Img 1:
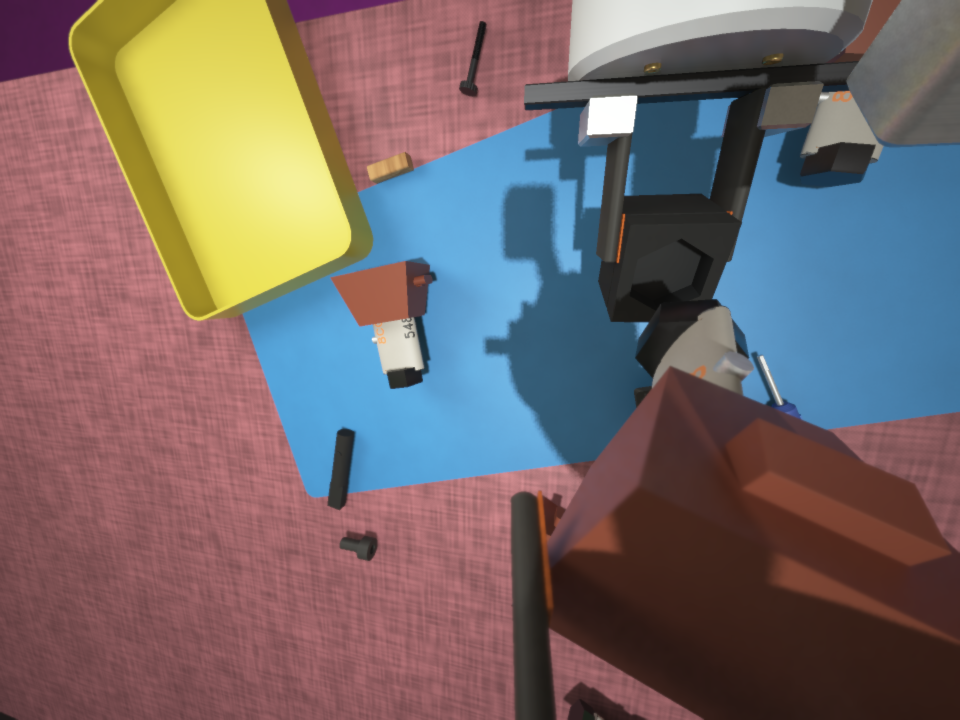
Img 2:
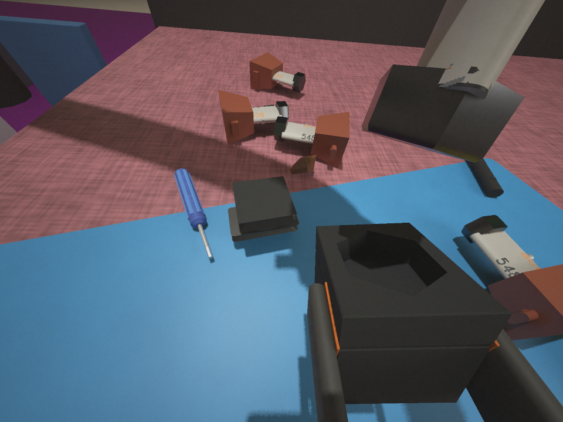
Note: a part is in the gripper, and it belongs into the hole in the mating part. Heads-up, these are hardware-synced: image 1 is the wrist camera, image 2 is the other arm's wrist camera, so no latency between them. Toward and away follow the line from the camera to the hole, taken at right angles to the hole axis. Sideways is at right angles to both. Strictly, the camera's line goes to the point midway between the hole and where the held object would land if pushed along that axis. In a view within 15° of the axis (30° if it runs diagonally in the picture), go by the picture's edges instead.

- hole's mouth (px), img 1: (669, 278)
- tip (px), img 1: (688, 334)
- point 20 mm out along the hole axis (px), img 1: (687, 304)
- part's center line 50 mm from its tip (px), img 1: (686, 456)
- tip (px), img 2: (410, 144)
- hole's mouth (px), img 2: (385, 256)
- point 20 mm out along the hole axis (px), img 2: (398, 195)
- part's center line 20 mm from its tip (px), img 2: (459, 50)
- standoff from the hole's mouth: 32.3 mm
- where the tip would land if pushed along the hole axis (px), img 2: (388, 248)
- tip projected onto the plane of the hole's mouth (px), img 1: (660, 287)
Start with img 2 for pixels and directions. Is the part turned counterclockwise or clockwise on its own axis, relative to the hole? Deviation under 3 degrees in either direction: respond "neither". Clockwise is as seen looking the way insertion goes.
clockwise
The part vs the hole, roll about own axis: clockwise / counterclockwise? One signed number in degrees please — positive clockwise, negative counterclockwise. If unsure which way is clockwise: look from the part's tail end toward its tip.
14
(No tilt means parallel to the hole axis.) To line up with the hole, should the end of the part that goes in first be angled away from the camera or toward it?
away
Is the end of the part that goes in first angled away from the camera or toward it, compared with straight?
toward
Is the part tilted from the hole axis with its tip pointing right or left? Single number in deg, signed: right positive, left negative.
-15
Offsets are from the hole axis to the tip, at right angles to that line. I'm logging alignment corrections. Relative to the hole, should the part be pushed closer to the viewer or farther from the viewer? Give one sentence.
It should be pushed closer to the viewer.
